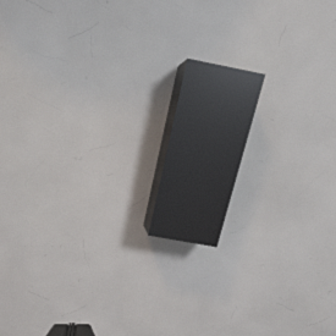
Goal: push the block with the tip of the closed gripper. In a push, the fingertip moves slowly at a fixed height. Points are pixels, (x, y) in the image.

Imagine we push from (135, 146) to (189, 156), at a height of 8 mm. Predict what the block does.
It slides along with almost no turn.
